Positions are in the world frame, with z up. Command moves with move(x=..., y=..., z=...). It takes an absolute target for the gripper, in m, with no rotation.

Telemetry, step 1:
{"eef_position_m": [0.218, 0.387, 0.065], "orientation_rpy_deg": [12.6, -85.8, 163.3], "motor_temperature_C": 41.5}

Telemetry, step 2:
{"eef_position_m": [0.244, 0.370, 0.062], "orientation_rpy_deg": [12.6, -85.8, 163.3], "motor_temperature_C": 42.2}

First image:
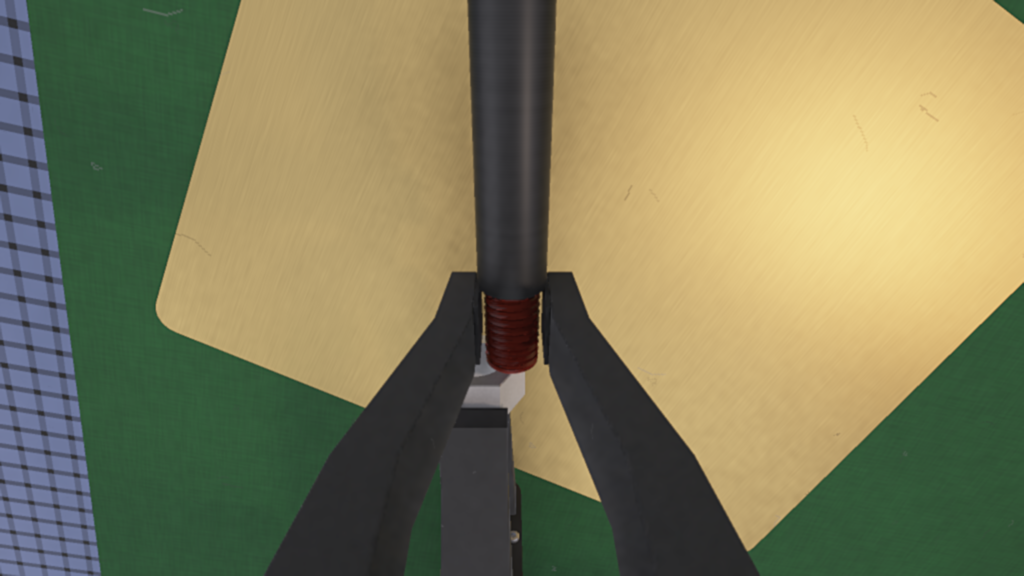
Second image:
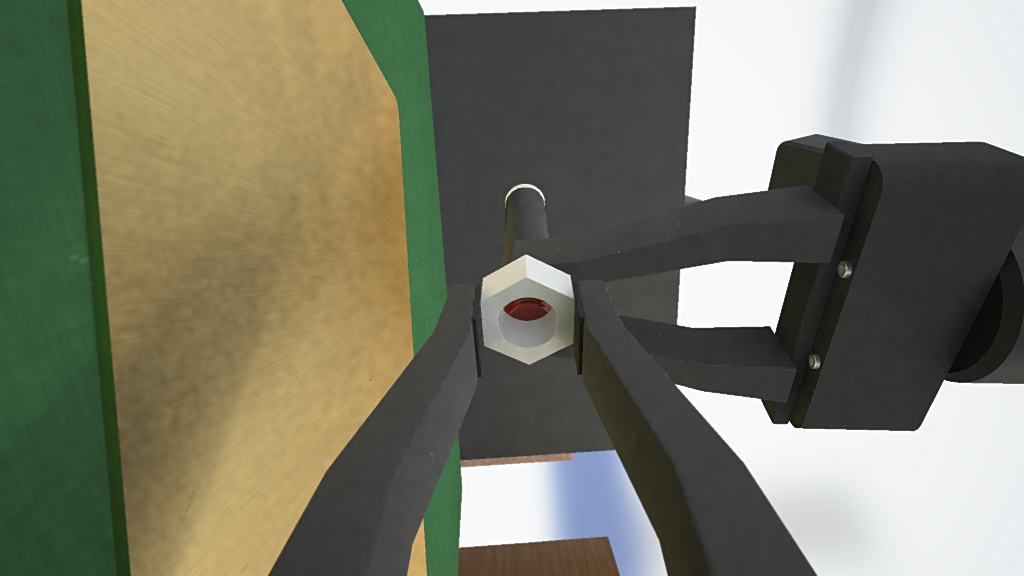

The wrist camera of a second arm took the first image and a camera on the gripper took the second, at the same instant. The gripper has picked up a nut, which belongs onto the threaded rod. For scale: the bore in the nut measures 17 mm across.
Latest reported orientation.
[12.6, -85.8, 163.3]
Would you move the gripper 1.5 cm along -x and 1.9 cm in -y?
move(x=0.229, y=0.351, z=0.062)
